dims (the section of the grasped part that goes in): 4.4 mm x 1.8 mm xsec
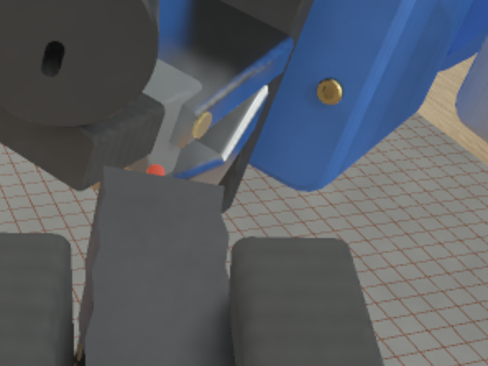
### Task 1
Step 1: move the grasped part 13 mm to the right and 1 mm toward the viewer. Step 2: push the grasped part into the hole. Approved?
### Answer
No. That move goes the wrong way. Turn the grasped part 6.2 degrees clockwise, as seen from its tail end. Move the grasped part 13 mm to the left and 1 mm toward the viewer. Then slide it straight in.
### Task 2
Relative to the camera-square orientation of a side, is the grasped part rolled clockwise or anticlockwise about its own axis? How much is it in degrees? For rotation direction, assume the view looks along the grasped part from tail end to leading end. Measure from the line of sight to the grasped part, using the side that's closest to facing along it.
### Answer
Clockwise, 9.7 degrees
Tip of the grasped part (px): (153, 179)
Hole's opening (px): (52, 59)
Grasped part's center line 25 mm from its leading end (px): (150, 339)
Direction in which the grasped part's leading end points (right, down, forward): [0.03, -0.47, 0.88]
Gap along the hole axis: 25 mm
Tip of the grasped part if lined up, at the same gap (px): (29, 158)
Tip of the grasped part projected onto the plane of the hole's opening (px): (155, 77)
